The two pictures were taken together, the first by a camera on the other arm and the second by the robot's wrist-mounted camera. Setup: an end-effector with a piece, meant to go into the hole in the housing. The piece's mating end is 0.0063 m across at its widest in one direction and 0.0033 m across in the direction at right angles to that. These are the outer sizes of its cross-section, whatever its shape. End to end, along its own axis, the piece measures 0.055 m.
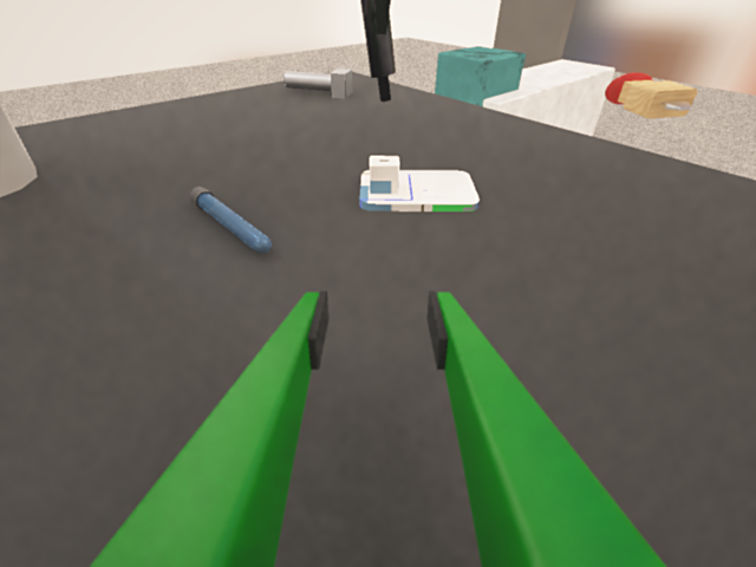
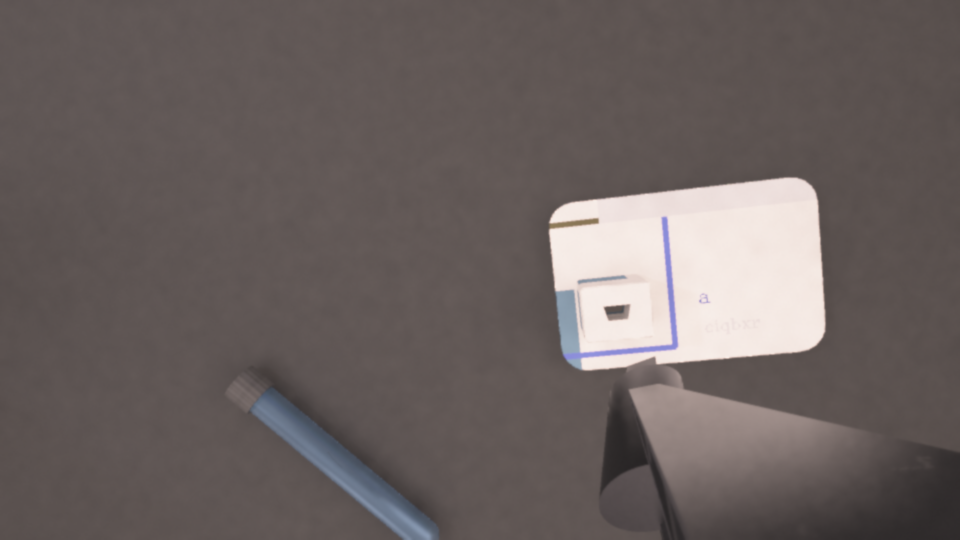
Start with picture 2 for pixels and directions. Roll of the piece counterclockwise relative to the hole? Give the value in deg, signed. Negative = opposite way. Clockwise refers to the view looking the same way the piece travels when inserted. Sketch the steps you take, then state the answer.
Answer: Across its leading end, its midline runs from (630, 372) to (658, 362)
Matched to the hole, that would run from (629, 368) to (659, 367)
So it's rolled about 18° counterclockwise
So: 18
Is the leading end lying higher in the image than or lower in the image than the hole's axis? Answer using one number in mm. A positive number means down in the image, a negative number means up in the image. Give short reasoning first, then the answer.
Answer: Leading end at (644, 367), hole at (617, 312)
Gap along the axis ≈ 36.6 mm
Pushed straight in, it lands at (621, 333)
Its miss has a component of 20.8 px down in the image
Scale that way ≈ 3.73 px/mm
Offset = 20.8 / 3.73 = 5.6 mm
So: 5.6
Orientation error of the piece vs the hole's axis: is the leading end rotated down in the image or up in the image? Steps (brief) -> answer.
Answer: Leading end at (644, 367)
50 mm back along its center line: (650, 479)
If it were straight, that would be at (704, 460)
The difference has a component of 22.9 px down in the image
At about 7.14 px/mm, that's 22.9 / 7.14 = 3.2 mm
Its tail end leans asin(3.2 / 50) = 4° that way, so its leading end points up in the image
So: Up
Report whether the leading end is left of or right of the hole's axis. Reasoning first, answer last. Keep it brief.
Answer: Leading end at (644, 367), hole at (617, 312)
Gap along the axis ≈ 36.6 mm
Pushed straight in, it lands at (621, 333)
Its miss has a component of 4.9 px right
Scale that way ≈ 3.85 px/mm
Offset = 4.9 / 3.85 = 1.3 mm
So: Right
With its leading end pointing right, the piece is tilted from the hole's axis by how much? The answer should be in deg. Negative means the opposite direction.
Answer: 8
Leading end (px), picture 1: (386, 100)
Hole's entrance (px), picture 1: (384, 160)
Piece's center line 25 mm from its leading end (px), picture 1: (380, 49)
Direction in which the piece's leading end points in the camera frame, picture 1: [0.14, 0.74, 0.66]
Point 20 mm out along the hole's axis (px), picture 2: (627, 326)
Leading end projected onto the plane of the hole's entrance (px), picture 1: (385, 164)
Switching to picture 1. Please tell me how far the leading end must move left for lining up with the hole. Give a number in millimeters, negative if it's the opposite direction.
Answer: 0.7
